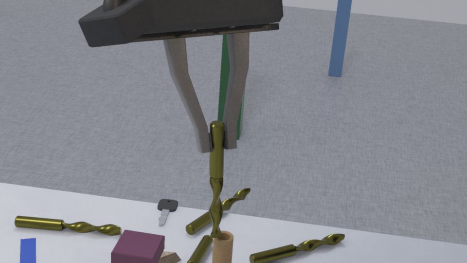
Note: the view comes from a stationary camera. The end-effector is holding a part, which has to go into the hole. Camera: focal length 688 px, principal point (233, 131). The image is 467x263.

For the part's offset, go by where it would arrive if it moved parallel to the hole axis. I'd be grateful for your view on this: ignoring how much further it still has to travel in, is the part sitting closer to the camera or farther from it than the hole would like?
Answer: closer
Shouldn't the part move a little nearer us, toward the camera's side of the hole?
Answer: No
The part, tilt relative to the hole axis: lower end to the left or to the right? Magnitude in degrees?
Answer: 2 degrees right
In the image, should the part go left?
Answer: No
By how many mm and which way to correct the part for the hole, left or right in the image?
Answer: 7.8 mm right
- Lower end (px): (215, 235)
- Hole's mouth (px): (223, 235)
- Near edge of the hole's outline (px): (223, 239)
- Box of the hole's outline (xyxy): [216, 232, 230, 239]
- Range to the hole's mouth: 66.8 cm
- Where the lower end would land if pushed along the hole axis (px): (215, 239)
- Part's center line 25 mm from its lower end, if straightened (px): (217, 213)
